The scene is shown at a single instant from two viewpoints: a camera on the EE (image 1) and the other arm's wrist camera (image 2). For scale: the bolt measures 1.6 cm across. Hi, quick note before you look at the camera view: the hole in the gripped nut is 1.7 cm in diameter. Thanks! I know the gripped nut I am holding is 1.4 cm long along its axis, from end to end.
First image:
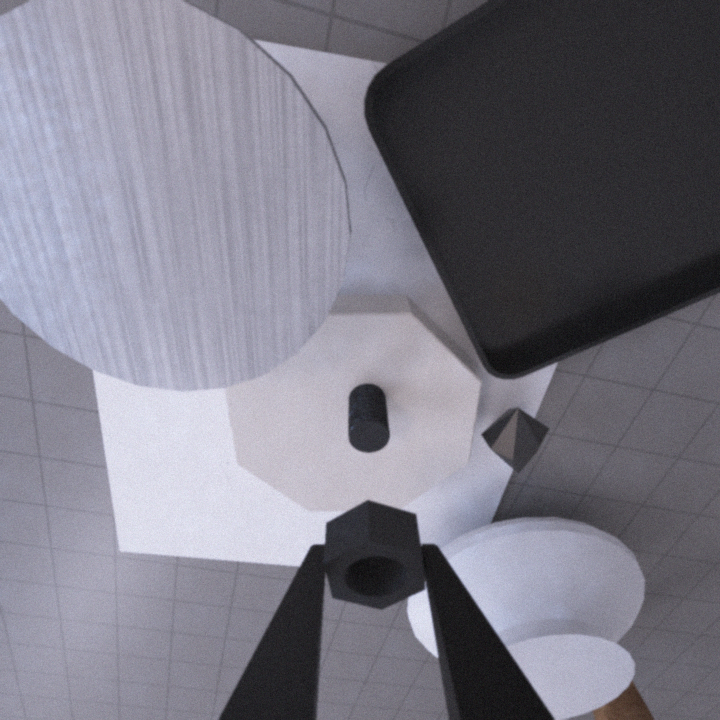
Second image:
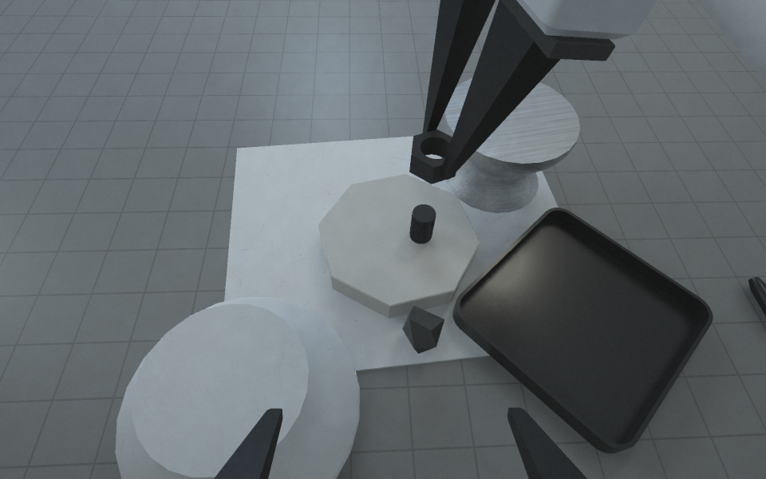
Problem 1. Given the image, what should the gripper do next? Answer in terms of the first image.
It's lined up and straight, so push it straight on.
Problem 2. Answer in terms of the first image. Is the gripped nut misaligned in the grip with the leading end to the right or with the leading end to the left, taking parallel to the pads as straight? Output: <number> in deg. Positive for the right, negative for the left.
0
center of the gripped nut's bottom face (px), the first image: (373, 534)
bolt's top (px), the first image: (369, 437)
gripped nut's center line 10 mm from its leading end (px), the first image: (375, 565)
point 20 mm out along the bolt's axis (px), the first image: (370, 476)
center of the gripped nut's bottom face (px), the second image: (432, 165)
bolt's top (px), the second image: (424, 212)
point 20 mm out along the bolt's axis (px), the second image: (427, 192)
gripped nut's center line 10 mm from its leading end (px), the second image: (434, 152)
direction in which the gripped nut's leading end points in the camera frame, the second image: [-0.02, 0.57, 0.82]
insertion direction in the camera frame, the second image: [-0.03, 0.57, 0.82]
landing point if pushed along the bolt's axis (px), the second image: (424, 212)
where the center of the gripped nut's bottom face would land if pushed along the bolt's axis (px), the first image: (369, 437)
